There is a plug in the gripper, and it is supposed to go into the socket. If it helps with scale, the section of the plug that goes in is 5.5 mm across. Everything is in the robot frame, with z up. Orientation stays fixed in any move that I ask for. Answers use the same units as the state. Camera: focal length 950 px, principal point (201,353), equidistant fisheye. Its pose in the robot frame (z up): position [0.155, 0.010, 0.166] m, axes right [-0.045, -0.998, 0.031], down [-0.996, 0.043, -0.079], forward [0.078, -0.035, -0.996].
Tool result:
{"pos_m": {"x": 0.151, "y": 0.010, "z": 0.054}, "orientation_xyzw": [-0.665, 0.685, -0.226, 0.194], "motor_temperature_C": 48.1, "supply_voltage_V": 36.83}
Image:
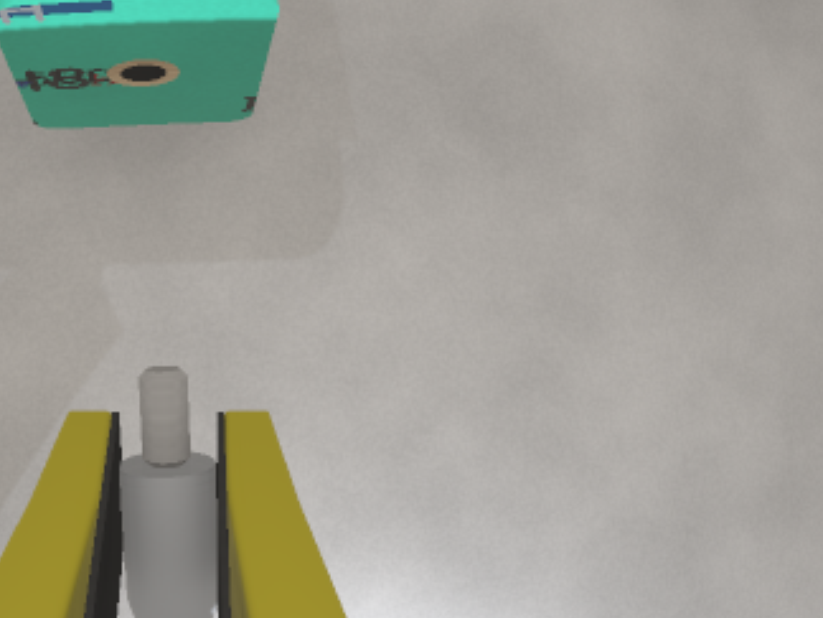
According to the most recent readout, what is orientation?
[-0.665, 0.685, -0.226, 0.194]
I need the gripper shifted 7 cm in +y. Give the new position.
{"x": 0.151, "y": 0.080, "z": 0.054}
